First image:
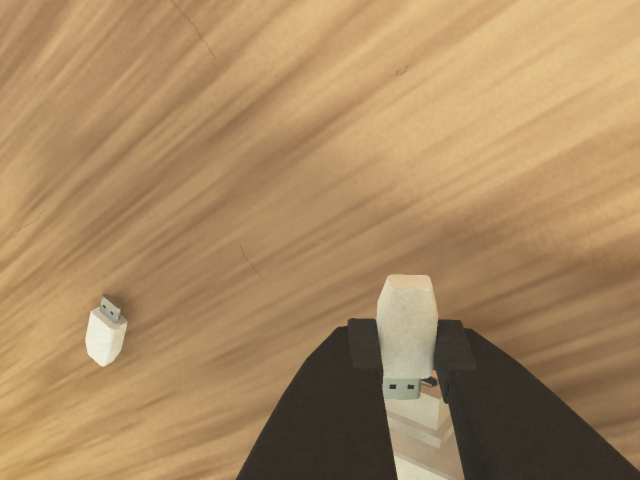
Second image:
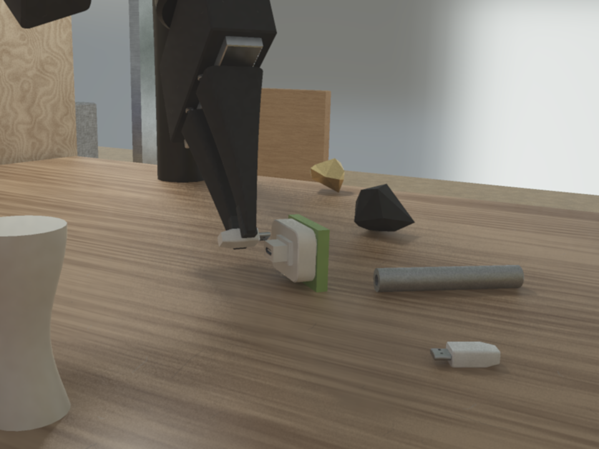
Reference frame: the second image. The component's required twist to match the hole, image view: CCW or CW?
CW

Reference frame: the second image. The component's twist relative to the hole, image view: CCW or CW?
CCW

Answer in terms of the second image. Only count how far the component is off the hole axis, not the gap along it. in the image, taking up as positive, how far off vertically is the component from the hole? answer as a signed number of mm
+8.0 mm

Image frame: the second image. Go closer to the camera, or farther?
Farther.
